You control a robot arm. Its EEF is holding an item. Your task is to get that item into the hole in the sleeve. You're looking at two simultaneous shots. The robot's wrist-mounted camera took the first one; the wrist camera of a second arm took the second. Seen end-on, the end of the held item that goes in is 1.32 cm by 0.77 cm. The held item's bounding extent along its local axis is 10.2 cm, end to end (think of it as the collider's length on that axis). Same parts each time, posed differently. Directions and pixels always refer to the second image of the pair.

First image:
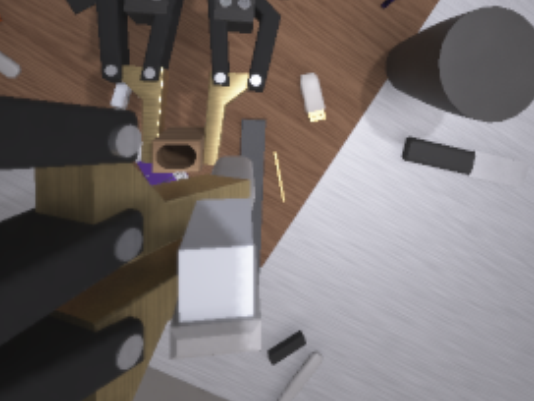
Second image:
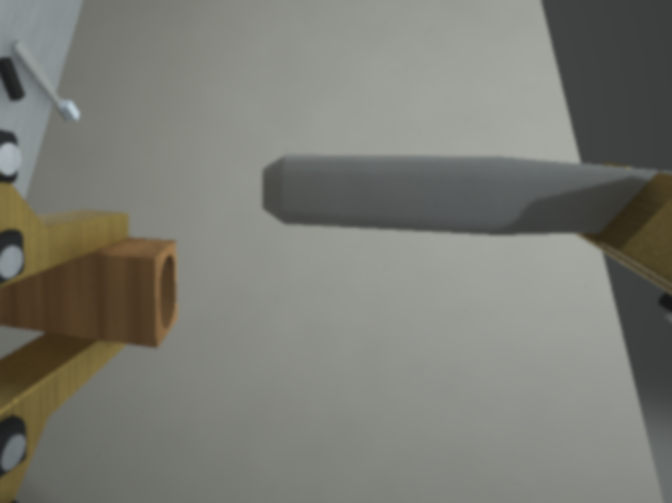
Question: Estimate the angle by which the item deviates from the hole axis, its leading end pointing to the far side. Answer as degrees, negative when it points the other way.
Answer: 0
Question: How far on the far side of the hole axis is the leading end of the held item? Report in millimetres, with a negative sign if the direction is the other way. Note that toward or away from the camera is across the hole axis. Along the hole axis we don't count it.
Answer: -7.2
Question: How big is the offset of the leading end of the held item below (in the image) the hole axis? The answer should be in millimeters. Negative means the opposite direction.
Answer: -21.2
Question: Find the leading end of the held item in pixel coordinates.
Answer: [263, 188]
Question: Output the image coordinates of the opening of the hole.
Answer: [168, 291]
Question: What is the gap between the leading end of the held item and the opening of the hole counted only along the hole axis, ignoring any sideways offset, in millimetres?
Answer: 19.8 mm

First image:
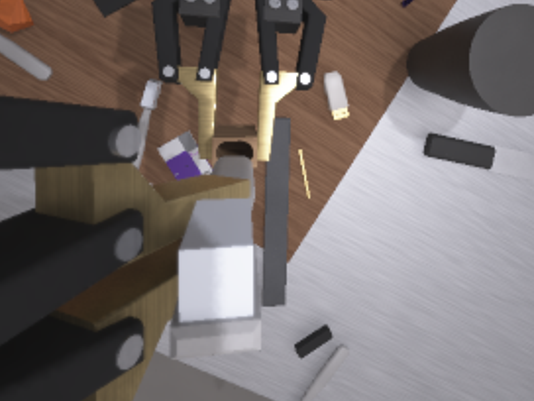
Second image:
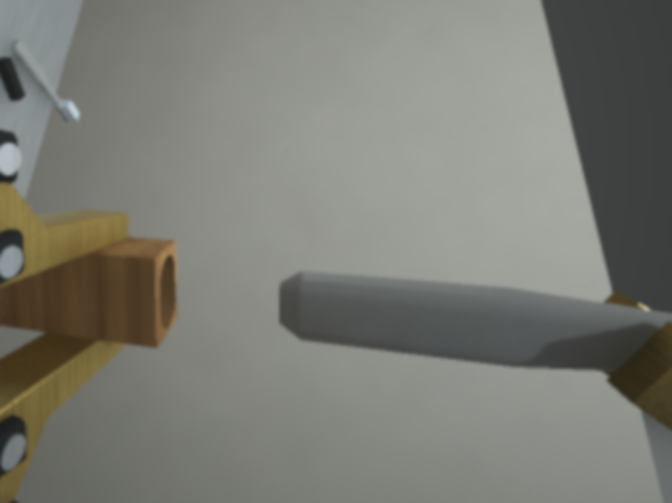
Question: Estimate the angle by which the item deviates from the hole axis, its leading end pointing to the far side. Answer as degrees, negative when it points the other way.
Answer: 0
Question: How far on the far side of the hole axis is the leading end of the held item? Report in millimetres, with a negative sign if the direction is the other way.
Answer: 0.0
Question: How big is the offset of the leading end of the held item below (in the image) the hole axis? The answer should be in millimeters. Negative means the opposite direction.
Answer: 0.0
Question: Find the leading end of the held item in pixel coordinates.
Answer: [279, 302]
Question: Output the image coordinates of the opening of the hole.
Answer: [168, 291]
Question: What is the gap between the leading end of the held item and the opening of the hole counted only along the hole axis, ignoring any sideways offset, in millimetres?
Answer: 22.9 mm

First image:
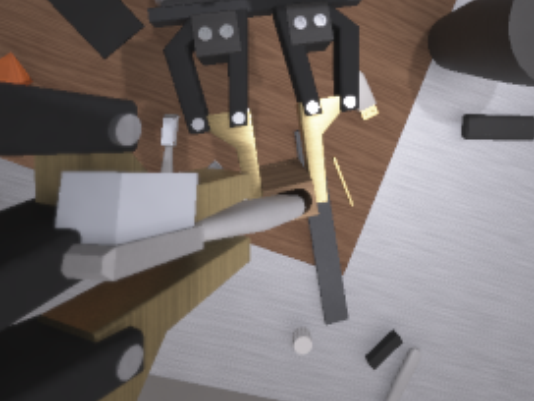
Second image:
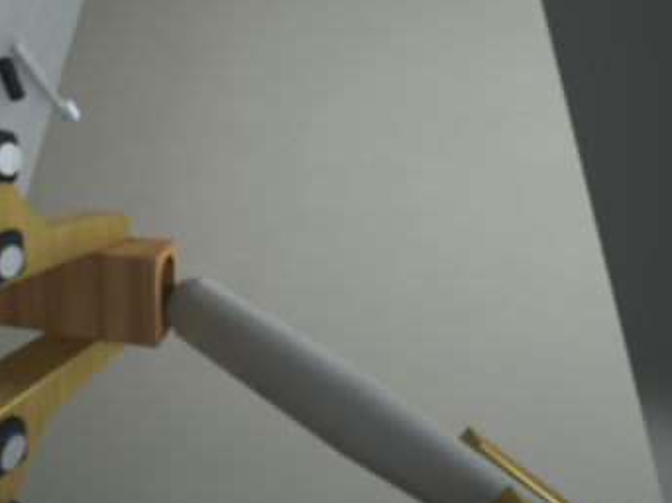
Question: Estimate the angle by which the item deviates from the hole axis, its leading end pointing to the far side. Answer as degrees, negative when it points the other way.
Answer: 9
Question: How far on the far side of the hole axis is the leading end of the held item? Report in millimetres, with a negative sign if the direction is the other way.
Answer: 0.4
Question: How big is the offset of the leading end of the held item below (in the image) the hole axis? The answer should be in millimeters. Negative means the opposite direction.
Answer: 0.9
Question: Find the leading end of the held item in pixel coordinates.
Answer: [176, 296]
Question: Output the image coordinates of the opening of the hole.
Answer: [168, 291]
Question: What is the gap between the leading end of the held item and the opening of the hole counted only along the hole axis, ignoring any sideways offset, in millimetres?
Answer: 1.7 mm

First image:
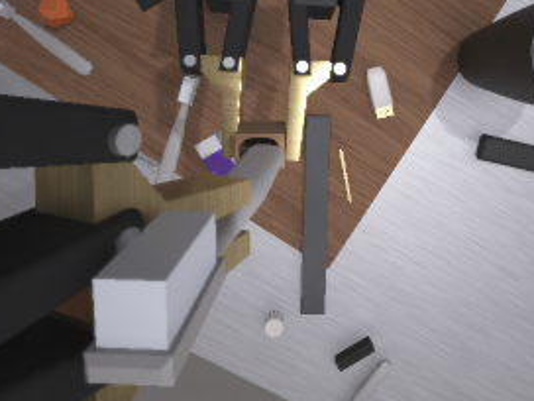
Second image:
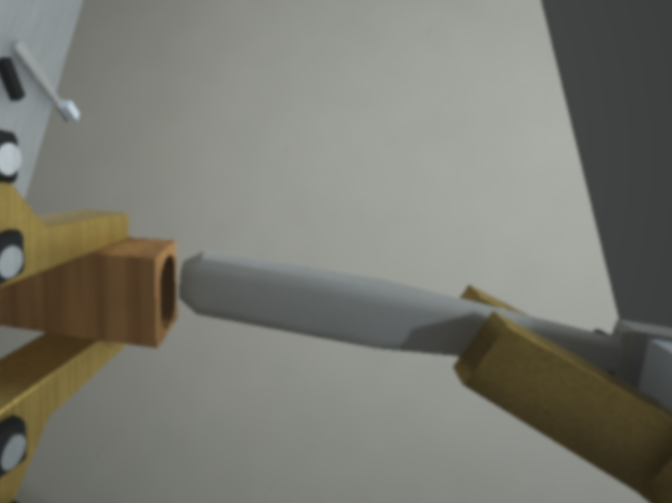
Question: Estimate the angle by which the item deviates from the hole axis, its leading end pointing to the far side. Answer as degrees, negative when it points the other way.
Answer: -7
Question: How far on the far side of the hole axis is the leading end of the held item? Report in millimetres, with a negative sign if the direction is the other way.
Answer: -1.2
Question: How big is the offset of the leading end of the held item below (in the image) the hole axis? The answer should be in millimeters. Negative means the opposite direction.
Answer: -2.7
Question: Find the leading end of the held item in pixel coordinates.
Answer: [181, 279]
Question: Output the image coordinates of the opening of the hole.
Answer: [168, 291]
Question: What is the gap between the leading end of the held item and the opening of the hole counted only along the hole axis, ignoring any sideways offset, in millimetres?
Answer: 3.0 mm
